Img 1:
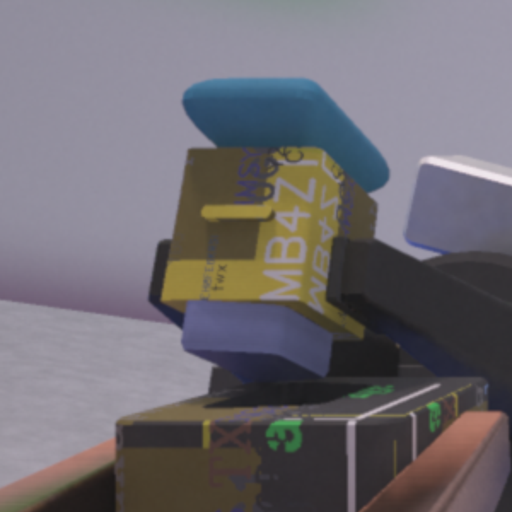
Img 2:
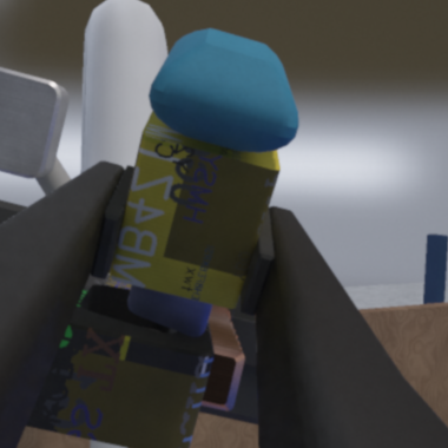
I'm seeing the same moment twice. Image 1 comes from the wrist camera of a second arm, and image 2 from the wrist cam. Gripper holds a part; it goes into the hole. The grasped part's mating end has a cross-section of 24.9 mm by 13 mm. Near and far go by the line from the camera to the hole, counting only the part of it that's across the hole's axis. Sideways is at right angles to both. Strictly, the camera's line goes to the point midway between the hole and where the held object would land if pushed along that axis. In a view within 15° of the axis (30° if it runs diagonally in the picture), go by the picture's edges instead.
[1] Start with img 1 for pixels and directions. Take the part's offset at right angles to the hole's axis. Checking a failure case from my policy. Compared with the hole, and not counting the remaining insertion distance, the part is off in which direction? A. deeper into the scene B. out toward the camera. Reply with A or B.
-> A
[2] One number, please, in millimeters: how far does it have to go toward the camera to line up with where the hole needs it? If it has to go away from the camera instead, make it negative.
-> +3.7 mm
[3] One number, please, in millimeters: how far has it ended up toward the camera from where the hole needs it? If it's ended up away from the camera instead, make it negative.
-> -3.7 mm
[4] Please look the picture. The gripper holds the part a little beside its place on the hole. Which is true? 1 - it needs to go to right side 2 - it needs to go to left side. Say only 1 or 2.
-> 1
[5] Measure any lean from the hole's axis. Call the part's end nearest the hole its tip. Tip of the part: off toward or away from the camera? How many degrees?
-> Toward, 17°
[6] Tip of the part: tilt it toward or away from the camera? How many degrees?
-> Away, 17°
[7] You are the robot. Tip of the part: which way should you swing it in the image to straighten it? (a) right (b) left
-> a
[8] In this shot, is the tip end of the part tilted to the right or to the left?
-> It's tilted to the left.
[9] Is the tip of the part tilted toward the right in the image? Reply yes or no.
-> no
